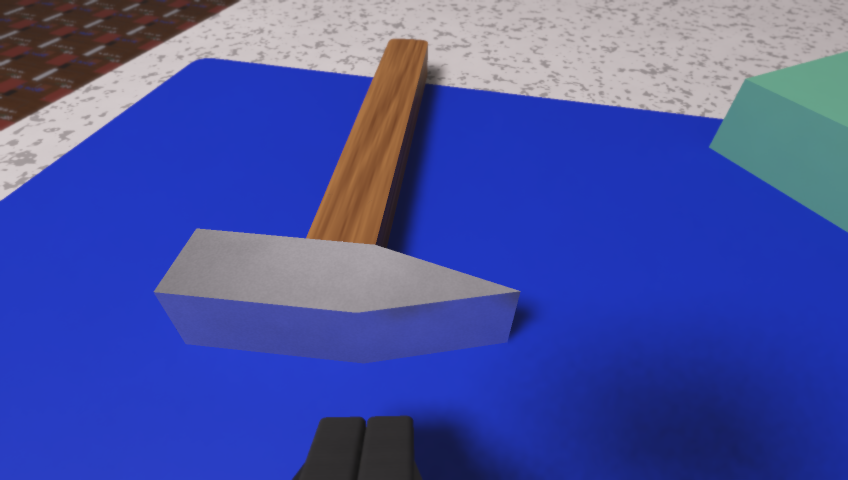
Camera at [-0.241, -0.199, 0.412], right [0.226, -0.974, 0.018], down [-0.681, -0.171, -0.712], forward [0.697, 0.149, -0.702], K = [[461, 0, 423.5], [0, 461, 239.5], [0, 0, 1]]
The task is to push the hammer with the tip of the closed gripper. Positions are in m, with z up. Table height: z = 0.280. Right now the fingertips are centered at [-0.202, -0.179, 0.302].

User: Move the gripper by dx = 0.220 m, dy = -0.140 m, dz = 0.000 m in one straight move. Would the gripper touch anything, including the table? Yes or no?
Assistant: Yes

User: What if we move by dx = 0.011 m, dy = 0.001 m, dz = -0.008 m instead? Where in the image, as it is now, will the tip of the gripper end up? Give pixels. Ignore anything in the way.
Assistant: [377, 412]

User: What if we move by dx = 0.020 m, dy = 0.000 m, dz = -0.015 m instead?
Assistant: [392, 397]

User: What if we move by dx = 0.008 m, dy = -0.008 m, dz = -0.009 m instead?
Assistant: [410, 436]

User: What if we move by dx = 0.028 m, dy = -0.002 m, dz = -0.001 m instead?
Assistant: [406, 346]
